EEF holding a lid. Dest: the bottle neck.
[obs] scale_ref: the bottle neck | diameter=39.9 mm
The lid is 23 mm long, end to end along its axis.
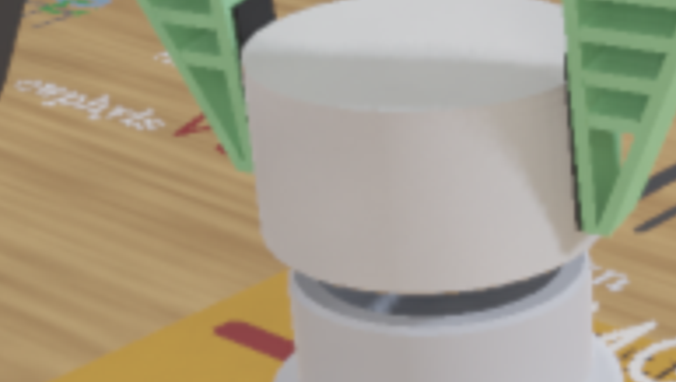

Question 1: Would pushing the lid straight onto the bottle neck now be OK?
Yes. It's lined up and straight, so guide it straight on.
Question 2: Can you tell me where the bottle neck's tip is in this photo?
(440, 261)
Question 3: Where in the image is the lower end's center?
(437, 217)
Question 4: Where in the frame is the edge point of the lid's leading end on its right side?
(608, 208)
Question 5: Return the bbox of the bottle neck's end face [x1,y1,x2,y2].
[295, 203, 584, 327]
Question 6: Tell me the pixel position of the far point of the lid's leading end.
(432, 152)
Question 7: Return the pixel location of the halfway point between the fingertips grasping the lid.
(431, 189)
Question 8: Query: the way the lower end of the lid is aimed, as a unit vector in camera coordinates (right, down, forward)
[0.00, 0.87, 0.49]
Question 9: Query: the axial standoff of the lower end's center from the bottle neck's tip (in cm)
0.63
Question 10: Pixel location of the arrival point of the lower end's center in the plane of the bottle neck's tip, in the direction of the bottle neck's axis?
(440, 261)
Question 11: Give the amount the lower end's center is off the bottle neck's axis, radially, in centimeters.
0.00
